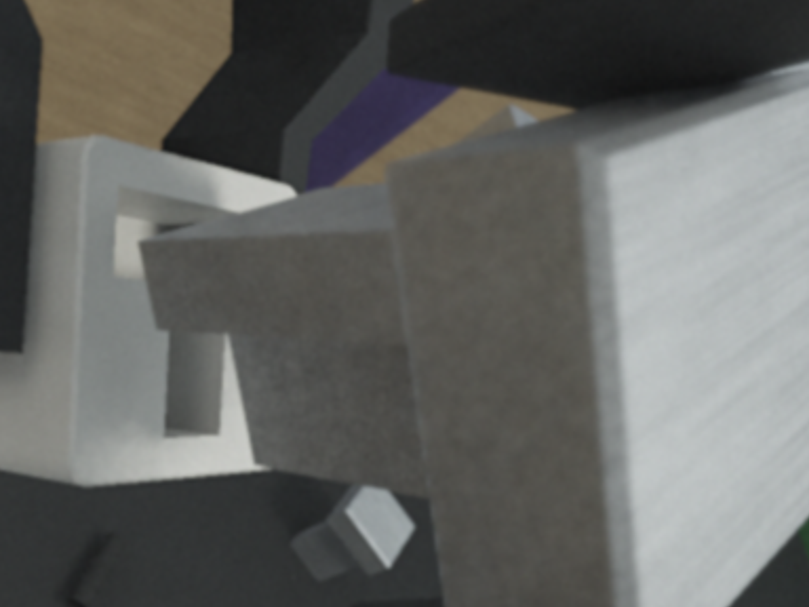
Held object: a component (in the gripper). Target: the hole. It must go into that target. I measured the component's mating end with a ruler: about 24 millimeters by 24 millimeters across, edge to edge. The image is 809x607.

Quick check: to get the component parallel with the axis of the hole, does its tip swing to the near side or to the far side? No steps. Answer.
near side

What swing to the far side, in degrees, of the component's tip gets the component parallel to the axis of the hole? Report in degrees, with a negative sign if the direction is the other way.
-7

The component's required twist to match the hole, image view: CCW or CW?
CW

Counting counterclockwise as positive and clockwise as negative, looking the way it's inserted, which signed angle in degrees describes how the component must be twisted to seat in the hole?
-19°

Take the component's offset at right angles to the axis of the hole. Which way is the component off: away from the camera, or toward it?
toward

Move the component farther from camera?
Yes
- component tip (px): (260, 335)
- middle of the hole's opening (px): (198, 321)
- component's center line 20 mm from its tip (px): (425, 345)
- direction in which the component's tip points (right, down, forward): [-0.70, -0.10, 0.71]
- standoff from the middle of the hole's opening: 11 mm
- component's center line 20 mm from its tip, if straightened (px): (441, 345)
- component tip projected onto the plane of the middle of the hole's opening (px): (176, 331)
